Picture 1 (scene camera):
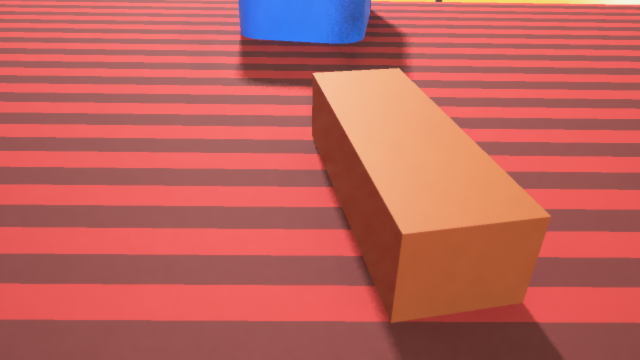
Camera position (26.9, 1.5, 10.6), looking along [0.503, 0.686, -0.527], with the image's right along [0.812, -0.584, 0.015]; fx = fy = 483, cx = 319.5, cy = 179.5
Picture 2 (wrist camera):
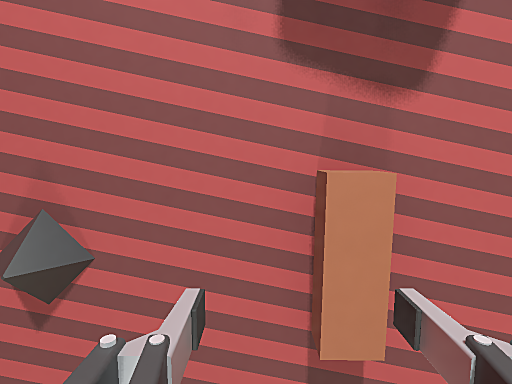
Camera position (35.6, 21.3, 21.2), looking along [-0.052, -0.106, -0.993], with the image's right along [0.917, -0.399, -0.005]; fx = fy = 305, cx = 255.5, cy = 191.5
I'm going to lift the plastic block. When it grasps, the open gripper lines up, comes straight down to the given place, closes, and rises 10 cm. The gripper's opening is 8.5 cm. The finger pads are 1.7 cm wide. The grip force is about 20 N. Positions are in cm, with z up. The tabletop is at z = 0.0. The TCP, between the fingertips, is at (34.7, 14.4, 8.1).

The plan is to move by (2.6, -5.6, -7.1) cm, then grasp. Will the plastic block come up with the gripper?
Yes
